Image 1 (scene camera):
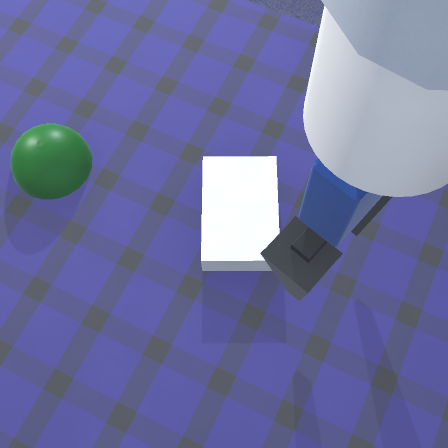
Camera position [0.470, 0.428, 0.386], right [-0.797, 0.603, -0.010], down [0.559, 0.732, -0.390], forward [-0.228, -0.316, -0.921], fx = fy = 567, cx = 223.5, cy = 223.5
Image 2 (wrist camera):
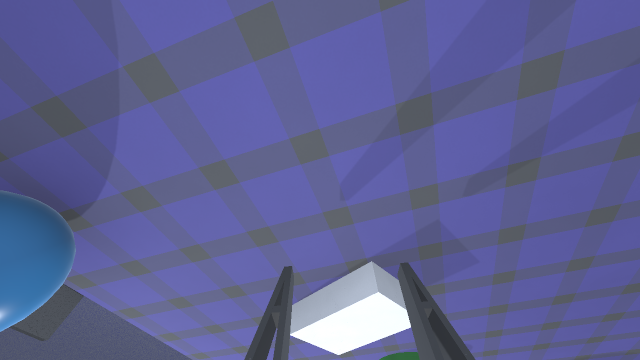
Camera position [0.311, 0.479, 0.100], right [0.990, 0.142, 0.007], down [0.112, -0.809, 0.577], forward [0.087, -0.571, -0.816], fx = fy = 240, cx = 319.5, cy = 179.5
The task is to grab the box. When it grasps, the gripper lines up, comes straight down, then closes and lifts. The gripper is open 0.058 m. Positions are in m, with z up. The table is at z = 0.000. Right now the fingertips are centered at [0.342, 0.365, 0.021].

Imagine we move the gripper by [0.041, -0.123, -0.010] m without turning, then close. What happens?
The fingers miss it, and close on air.

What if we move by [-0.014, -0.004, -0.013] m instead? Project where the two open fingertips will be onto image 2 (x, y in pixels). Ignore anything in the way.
[270, 256] and [367, 252]

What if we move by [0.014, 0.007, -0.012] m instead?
[319, 248] and [419, 245]

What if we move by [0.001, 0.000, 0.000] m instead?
[295, 272] and [401, 269]
